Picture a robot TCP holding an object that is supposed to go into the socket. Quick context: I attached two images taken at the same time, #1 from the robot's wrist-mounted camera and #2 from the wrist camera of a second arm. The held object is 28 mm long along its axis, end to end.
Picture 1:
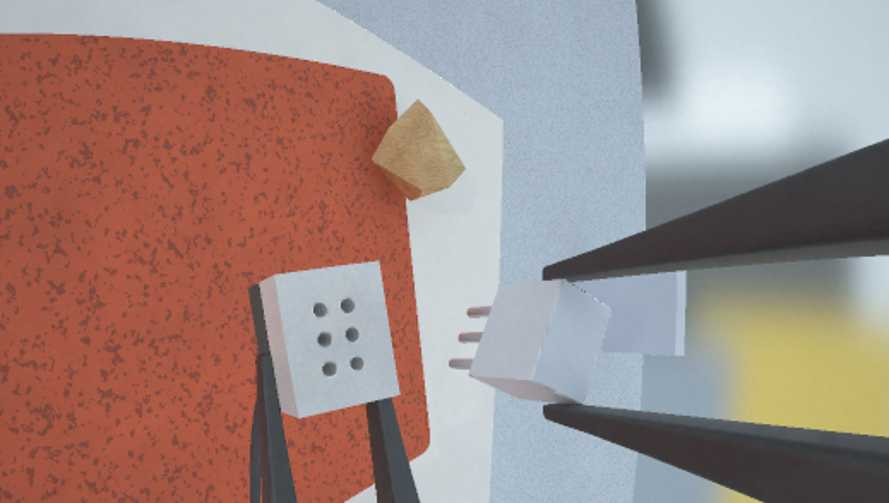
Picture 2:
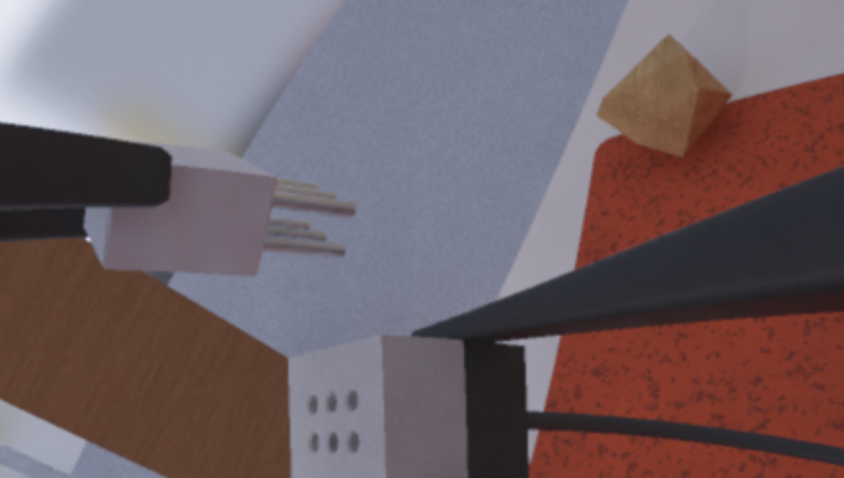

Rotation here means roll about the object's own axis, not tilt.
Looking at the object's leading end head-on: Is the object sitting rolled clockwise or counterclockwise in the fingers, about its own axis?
counterclockwise
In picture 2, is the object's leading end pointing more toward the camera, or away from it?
away
